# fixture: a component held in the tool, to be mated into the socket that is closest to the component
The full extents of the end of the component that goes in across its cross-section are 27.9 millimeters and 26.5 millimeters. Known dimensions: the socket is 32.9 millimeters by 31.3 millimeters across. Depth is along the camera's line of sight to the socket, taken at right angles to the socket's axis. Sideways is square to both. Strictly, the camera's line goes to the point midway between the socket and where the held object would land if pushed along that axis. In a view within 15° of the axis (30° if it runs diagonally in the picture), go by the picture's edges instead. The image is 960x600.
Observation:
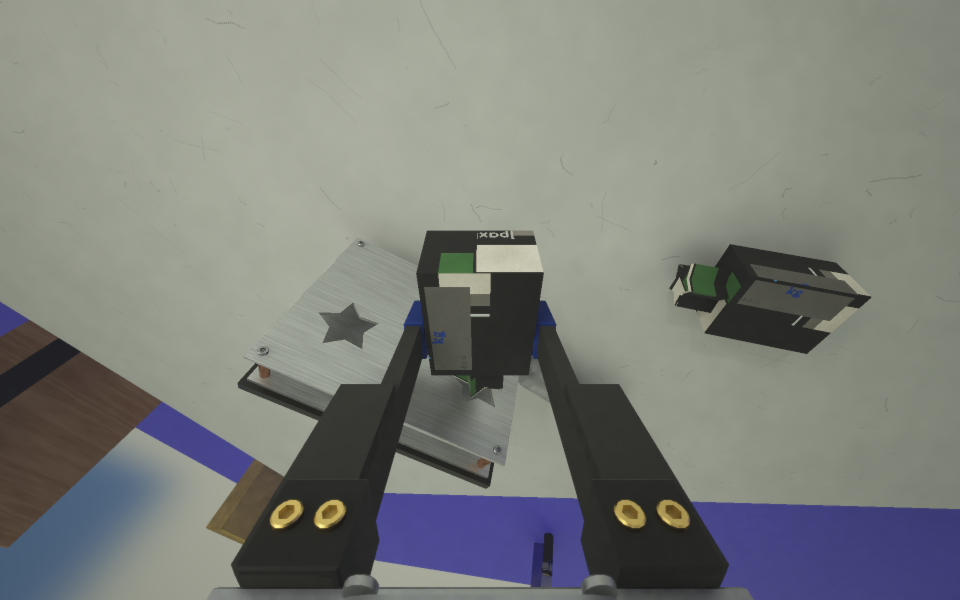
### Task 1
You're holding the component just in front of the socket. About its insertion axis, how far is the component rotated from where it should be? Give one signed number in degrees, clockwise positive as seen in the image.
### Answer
-12°
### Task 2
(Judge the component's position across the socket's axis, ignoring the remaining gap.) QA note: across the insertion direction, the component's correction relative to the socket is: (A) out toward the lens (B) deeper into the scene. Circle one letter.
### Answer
B
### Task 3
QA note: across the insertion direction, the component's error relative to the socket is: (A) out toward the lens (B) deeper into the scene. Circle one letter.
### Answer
A
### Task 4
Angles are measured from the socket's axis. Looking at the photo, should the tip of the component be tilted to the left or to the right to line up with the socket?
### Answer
To the left.
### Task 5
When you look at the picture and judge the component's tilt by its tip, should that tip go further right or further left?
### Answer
The tip should go further left.
